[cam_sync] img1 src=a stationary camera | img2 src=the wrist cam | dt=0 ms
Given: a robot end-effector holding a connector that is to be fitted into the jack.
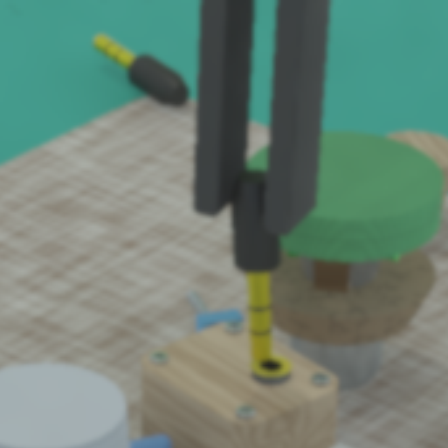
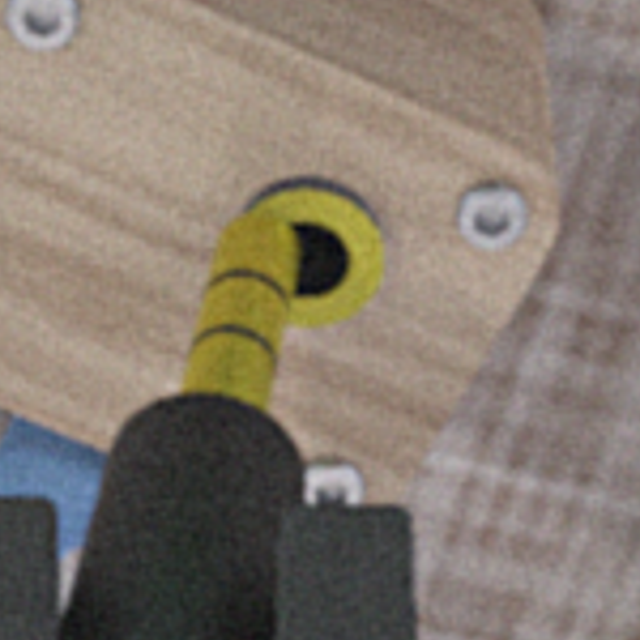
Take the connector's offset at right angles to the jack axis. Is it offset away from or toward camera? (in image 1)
Away
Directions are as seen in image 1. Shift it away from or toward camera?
Toward
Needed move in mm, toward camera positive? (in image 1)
3 mm
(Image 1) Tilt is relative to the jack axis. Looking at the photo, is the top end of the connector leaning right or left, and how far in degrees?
Left, 4°
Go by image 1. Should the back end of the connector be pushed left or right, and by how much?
Right, 4°
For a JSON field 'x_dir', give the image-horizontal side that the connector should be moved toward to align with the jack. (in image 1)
right
